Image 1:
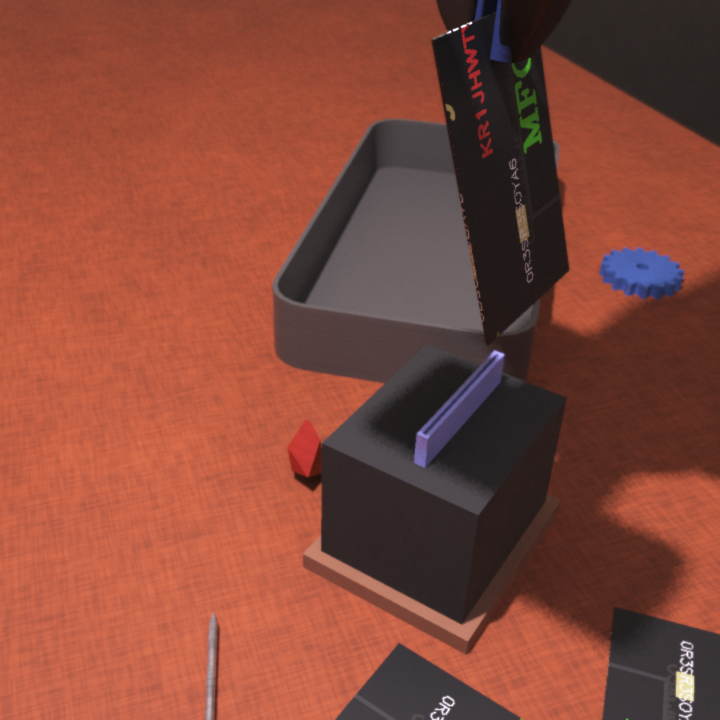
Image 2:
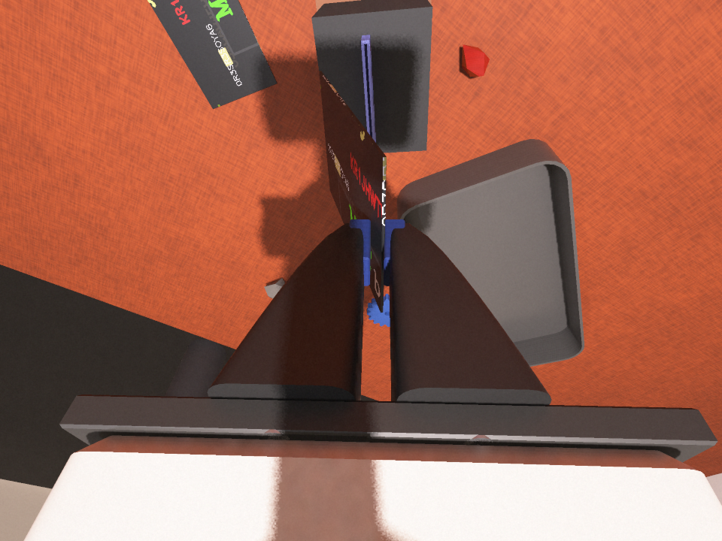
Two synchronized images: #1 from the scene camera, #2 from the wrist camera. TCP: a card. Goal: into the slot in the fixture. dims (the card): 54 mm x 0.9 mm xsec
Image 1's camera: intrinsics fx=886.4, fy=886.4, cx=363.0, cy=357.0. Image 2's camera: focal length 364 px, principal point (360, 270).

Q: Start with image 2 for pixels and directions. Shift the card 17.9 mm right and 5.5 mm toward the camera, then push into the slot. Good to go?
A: Not yet. Tilt the card's back end 17° left and 5° away from the camera, pivoting on its tip. Roll it 3° counterclockwise, as seen from its back end. Then make that move, and push it straight in.
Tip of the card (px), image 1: (530, 305)
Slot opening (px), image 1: (463, 391)
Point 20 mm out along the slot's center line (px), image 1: (469, 343)
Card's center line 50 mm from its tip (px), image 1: (506, 147)
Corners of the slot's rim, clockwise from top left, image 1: (494, 355), (498, 356), (427, 432), (424, 431)
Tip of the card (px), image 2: (325, 136)
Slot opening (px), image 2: (369, 102)
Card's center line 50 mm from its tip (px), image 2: (352, 188)
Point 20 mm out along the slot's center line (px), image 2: (368, 116)
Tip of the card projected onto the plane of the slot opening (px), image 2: (334, 105)
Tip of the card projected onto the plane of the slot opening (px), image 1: (513, 410)

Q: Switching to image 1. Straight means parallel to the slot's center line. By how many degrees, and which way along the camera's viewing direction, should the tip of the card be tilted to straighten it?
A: 7° away from the camera
